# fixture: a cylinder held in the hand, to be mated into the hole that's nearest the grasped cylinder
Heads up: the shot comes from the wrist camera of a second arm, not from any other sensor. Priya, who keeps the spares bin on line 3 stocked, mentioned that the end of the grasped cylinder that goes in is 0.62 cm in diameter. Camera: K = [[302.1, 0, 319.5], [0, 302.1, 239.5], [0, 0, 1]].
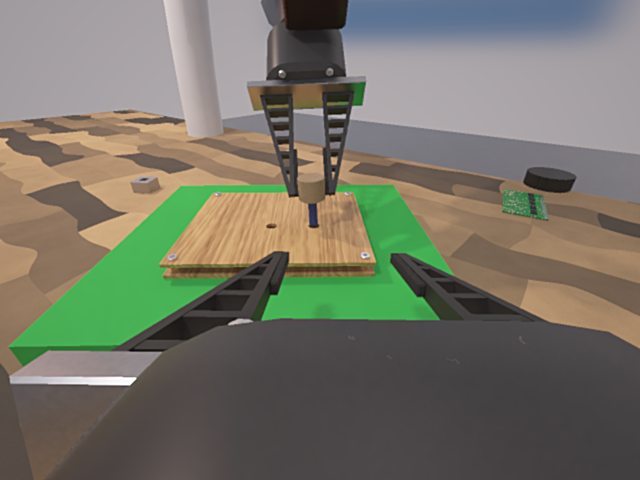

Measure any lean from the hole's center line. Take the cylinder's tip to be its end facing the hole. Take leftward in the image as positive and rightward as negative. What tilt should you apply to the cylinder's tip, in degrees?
3°
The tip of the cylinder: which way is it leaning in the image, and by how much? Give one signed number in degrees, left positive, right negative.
-3°
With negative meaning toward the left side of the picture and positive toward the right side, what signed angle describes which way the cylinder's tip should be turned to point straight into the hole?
-3°
